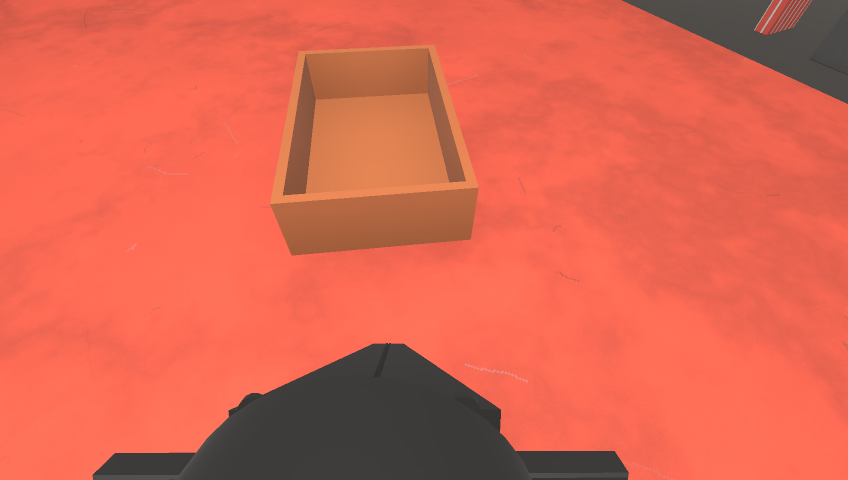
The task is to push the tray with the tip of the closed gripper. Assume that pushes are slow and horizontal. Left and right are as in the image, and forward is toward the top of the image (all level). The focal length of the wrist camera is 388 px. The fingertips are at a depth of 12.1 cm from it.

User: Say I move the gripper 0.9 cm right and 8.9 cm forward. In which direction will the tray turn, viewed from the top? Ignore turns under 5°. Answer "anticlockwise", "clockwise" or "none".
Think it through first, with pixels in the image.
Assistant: The push goes from [388, 359] to [418, 173].
In the image, it goes mostly up.
The center of mass is at [374, 141].
The push's line passes right of the center of mass.
Pushing up, right of the center of mass, turns it counterclockwise.
Answer: anticlockwise
